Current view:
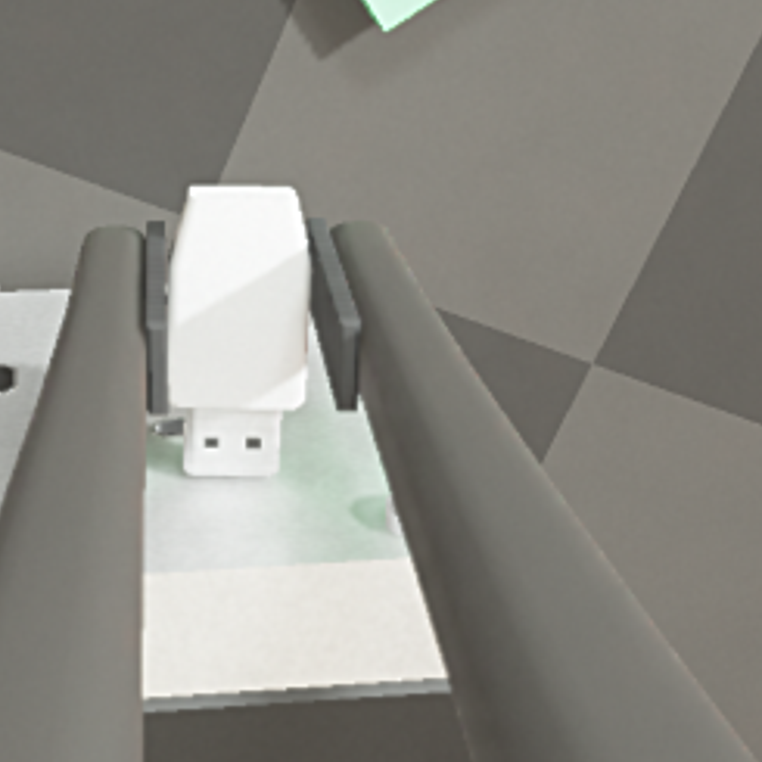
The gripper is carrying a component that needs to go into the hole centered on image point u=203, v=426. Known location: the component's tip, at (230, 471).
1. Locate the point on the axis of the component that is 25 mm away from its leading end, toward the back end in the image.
(242, 196)

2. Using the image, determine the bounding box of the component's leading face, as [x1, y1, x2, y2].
[183, 464, 277, 478]

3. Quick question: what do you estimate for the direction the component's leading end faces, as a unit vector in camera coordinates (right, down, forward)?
[-0.03, 0.95, 0.30]

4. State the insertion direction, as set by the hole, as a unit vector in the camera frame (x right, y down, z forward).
[0.02, 0.95, 0.32]

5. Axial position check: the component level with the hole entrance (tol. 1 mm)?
Yes

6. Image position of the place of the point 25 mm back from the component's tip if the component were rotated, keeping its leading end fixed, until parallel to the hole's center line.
(229, 197)

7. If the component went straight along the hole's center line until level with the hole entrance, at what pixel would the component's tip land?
(230, 474)

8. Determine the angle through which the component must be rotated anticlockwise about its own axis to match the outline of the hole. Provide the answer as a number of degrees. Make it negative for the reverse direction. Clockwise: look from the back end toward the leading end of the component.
5

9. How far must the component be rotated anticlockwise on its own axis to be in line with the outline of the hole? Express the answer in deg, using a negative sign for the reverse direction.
5

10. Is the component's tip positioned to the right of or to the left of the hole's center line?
Right

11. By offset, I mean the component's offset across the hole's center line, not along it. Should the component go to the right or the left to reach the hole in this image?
The left

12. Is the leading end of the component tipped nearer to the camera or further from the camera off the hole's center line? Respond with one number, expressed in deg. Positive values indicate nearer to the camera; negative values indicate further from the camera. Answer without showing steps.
1

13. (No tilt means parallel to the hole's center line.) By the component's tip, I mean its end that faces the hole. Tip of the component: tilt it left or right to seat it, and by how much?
Right by 3°

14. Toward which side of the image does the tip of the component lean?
Left

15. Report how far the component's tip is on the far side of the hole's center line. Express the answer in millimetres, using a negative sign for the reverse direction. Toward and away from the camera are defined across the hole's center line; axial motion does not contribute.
-9.8

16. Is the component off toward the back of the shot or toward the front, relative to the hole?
Toward the front
